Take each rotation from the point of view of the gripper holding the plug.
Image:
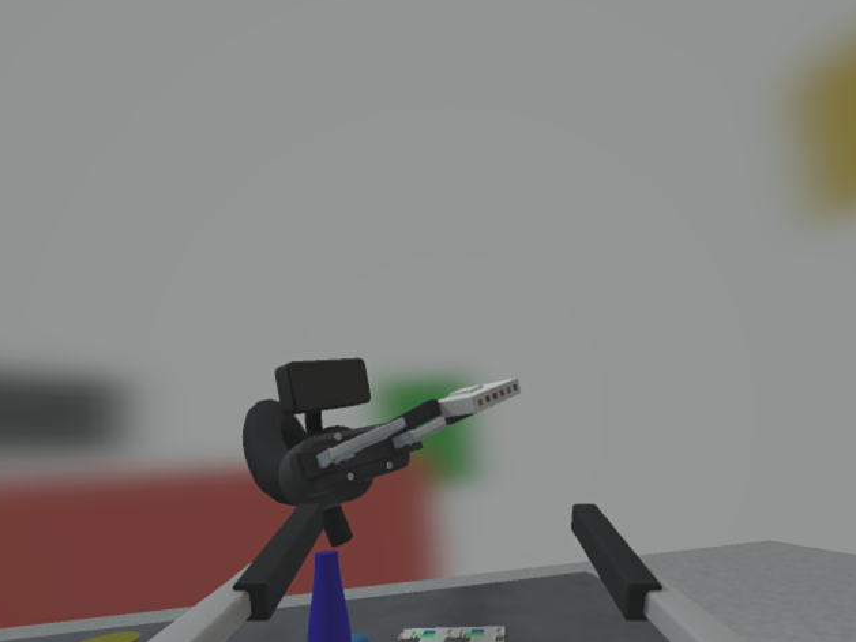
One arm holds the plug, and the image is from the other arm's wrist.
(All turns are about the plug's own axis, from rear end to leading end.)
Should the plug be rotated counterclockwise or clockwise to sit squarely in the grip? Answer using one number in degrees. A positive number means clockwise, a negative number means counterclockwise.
-8.5
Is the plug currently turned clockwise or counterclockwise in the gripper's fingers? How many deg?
8.5° clockwise
